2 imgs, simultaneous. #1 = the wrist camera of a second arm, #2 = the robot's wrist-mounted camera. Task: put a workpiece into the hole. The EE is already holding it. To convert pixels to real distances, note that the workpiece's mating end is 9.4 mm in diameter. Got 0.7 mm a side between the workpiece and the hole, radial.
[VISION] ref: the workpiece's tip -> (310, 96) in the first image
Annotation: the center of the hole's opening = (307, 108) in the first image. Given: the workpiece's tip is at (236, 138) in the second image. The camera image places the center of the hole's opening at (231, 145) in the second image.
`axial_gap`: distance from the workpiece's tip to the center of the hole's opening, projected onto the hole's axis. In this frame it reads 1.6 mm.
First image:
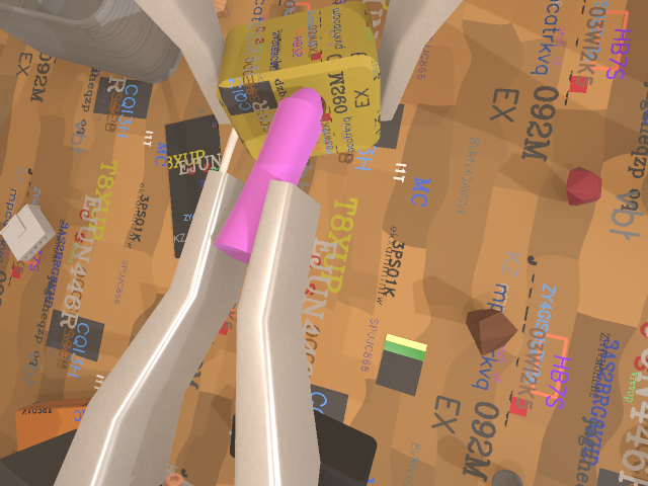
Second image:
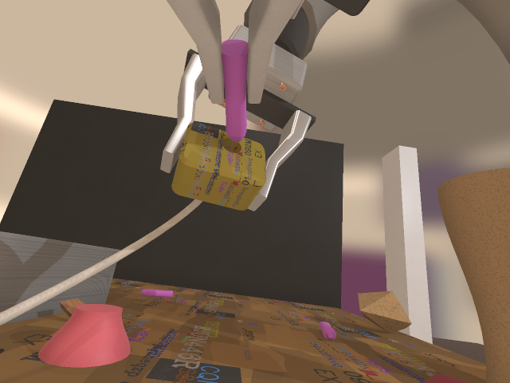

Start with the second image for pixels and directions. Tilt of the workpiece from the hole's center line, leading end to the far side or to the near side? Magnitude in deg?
far side, 9 deg

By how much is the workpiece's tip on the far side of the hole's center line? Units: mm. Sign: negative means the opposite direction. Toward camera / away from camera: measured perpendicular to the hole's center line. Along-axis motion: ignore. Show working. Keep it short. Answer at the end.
The second image: leading end at (236, 138), hole at (231, 145)
The first image: leading end at (310, 96), hole at (307, 108)
Let g be the gap along the axis, d the offset away from the second image's camera, and s the offset to the right in the second image
s ≈ 0.7 mm
In the second image it looks 4.4 mm out along the axis: 0.78 g + 0.63 d = 4.4
In the first image it looks -2.7 mm out along the axis: 0.65 g - 0.76 d = -2.7
Solving: g = 1.6 mm, d = 5.0 mm
=> 5.0

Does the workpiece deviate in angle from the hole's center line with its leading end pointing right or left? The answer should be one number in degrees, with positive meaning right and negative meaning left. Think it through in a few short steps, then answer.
Leading end at (236, 138)
30 mm back along its center line: (235, 85)
If it were straight, that would be at (259, 88)
The difference has a component of 22.9 px left
At about 2.33 px/mm, that's 22.9 / 2.33 = 9.8 mm
Its rear end leans asin(9.8 / 30) = 19° that way, so its leading end points right
=> 19

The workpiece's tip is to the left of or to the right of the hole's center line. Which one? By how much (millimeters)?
right, 0.7 mm

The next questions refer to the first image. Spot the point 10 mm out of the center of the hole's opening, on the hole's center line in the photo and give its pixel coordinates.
(307, 135)

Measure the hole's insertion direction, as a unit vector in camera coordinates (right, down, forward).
[-0.01, -0.90, 0.44]

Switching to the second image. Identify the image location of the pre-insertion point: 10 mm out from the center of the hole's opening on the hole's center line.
(238, 130)

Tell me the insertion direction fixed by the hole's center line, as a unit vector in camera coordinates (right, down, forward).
[-0.38, 0.58, 0.72]

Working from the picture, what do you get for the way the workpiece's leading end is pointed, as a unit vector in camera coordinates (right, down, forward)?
[-0.03, 0.58, 0.82]

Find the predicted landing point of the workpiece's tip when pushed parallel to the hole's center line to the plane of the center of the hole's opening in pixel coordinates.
(235, 140)

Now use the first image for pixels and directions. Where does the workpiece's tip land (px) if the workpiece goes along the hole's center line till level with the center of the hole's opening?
(310, 92)
